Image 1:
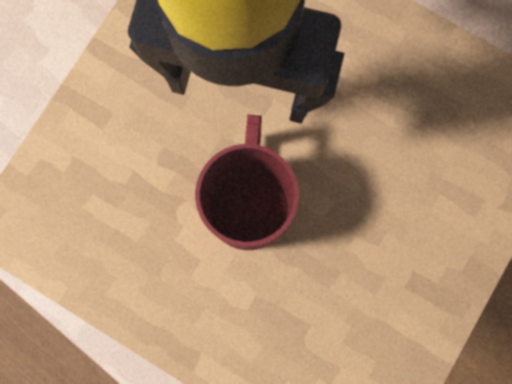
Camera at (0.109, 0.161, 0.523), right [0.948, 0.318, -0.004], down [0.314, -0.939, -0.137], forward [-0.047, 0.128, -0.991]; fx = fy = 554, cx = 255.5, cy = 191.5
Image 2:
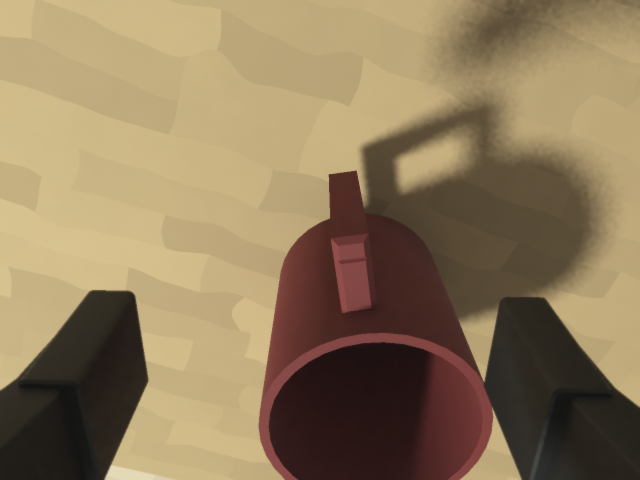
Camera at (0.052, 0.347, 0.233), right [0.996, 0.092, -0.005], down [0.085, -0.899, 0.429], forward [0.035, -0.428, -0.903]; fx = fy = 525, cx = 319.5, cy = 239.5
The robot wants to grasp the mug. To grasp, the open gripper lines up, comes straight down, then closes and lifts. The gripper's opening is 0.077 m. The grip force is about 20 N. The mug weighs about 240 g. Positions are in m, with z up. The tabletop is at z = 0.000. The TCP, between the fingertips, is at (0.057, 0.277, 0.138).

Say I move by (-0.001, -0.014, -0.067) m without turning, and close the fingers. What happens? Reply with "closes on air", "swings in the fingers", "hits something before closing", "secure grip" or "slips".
secure grip

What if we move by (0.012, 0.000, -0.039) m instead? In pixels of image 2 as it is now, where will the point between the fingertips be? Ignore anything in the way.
(359, 263)

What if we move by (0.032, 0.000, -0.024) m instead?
(437, 296)

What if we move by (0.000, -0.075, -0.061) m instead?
(301, 403)

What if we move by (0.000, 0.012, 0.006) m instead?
(322, 309)

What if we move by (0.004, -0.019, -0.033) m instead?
(324, 327)

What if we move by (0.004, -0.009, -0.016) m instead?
(331, 331)

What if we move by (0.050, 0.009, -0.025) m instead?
(512, 269)
